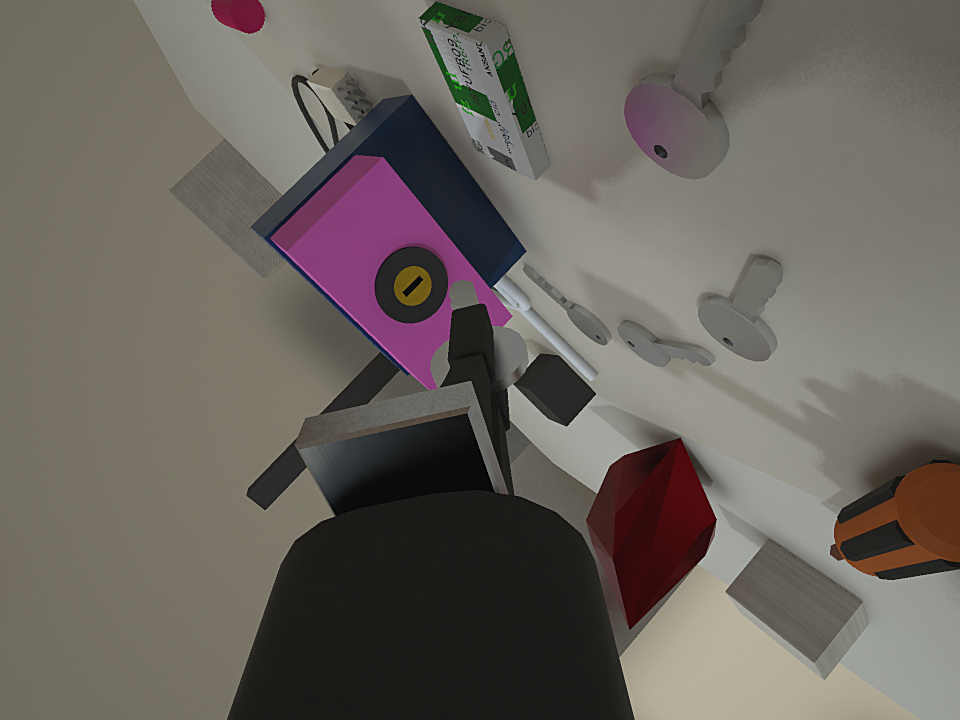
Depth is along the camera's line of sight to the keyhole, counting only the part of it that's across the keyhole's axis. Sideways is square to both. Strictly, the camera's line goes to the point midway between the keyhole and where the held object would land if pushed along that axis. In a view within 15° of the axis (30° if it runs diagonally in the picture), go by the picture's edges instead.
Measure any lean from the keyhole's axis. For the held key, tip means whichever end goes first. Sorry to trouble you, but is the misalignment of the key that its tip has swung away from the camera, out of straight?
Yes
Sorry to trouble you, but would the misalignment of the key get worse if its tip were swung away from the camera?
Yes
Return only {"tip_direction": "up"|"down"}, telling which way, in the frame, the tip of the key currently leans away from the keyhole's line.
{"tip_direction": "up"}
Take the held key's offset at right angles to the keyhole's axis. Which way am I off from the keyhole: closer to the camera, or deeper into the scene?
Closer to the camera.
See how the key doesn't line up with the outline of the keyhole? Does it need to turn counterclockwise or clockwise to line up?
counterclockwise
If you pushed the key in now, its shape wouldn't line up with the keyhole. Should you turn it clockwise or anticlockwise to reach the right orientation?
Turn it anticlockwise.
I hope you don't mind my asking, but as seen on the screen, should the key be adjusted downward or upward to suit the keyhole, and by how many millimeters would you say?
Downward, 7 mm
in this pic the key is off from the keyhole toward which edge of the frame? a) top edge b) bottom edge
a
